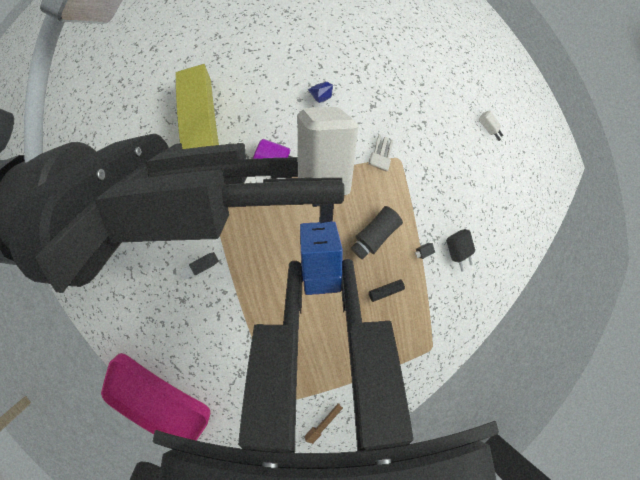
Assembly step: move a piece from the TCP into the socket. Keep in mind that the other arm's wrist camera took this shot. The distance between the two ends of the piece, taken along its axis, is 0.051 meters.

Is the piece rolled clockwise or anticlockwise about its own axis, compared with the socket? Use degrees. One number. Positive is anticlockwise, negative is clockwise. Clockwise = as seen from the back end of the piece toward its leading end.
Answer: 12
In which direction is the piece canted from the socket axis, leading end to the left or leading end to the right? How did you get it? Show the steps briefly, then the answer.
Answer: Leading end at (321, 213)
50 mm back along its center line: (326, 114)
If it were straight, that would be at (318, 110)
The difference has a component of 7.3 px to the right
At about 2.5 px/mm, that's 7.3 / 2.5 = 2.9 mm
Its back end leans asin(2.9 / 50) = 3° that way, so its leading end points to the left
Final answer: left
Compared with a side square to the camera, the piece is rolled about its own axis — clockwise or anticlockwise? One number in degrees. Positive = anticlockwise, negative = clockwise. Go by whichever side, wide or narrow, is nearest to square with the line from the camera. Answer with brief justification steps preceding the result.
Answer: Across its leading end, its midline runs from (315, 214) to (328, 212)
Square to the camera, that would run from (315, 213) to (328, 214)
So it's rolled about 19° anticlockwise
Final answer: 19
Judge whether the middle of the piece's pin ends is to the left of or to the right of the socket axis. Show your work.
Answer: Leading end at (321, 213), socket at (319, 235)
Gap along the axis ≈ 11.8 mm
Pushed straight in, it lands at (322, 233)
Its miss has a component of 3.1 px to the right
Scale that way ≈ 1.95 px/mm
Offset = 3.1 / 1.95 = 1.6 mm
Final answer: right
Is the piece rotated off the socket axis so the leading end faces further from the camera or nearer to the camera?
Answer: further
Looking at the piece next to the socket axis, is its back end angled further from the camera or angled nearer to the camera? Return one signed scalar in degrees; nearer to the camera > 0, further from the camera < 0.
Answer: 11
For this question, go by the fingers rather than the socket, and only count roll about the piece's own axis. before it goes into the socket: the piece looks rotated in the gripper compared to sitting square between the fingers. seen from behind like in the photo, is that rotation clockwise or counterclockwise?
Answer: counterclockwise
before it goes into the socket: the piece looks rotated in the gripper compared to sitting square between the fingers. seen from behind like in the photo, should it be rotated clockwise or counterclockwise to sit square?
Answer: clockwise
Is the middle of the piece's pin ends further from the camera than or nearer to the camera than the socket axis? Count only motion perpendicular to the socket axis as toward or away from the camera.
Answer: further
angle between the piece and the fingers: 90°
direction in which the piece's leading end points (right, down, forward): [-0.03, 0.70, 0.71]
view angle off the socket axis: 57°
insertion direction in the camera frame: [0.03, 0.82, 0.57]
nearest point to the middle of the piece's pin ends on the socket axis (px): (318, 215)
